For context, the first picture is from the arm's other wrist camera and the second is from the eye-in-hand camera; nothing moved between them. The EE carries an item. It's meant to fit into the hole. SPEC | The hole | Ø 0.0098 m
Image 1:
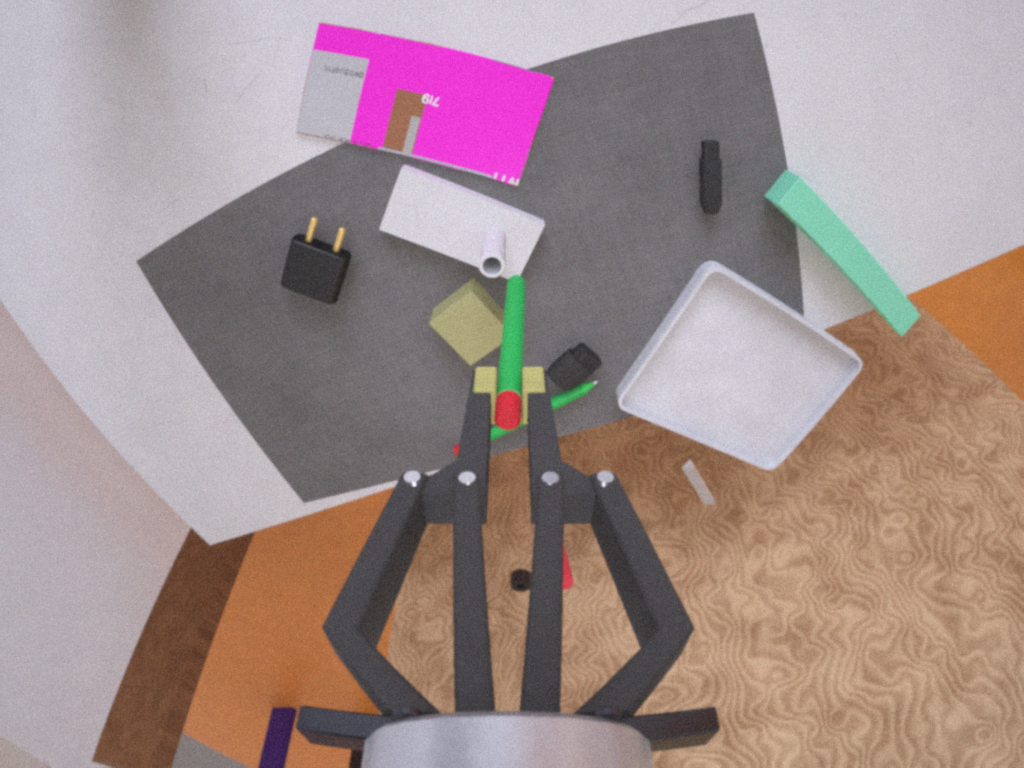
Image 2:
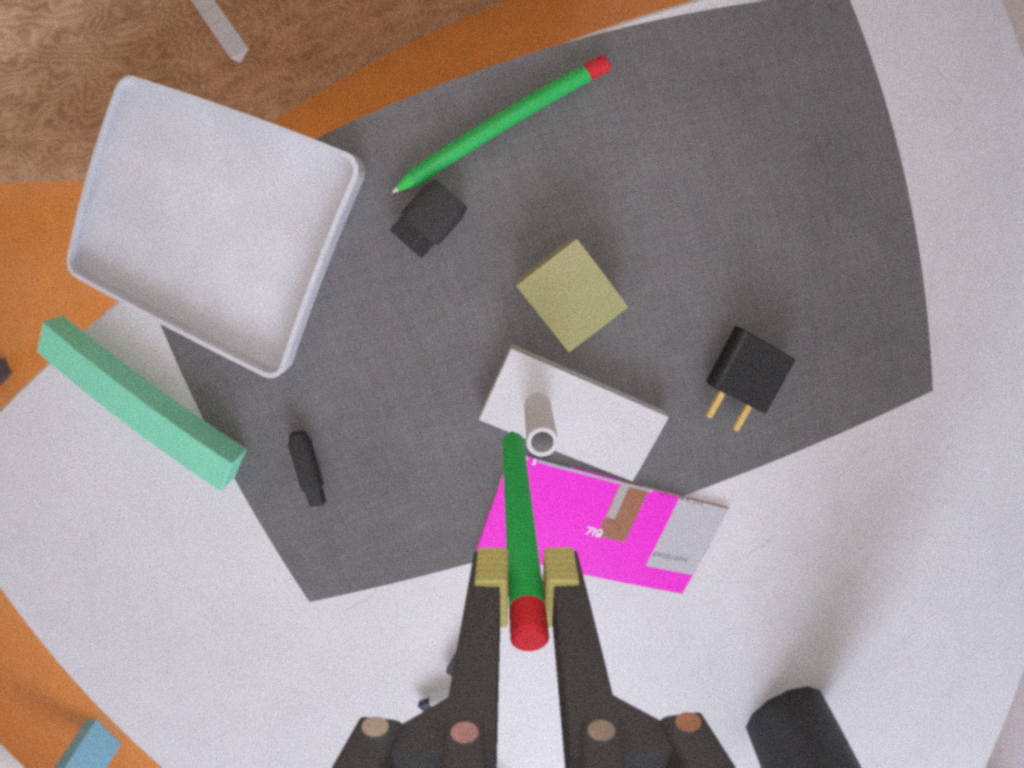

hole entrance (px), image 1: (491, 265)
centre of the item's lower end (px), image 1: (516, 274)
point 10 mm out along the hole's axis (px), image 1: (491, 273)
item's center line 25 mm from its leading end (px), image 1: (515, 294)
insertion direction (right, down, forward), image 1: [0.00, -0.56, 0.83]
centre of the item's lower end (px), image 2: (512, 431)
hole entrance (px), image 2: (542, 442)
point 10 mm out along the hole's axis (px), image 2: (543, 452)
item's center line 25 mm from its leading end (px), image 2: (514, 457)
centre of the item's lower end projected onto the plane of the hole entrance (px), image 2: (512, 431)
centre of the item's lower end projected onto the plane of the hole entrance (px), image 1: (516, 274)
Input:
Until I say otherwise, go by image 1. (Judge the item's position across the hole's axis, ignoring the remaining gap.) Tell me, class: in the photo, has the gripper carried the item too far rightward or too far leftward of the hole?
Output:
It has carried it too far rightward.
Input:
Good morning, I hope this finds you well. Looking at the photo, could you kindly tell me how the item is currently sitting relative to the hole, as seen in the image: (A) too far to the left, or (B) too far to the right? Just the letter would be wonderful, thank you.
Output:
B
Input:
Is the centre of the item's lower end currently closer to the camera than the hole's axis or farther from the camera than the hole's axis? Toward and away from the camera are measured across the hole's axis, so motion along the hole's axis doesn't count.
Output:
farther
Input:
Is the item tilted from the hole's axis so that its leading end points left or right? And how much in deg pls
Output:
2° right
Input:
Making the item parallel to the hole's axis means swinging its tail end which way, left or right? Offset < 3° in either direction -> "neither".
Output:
neither
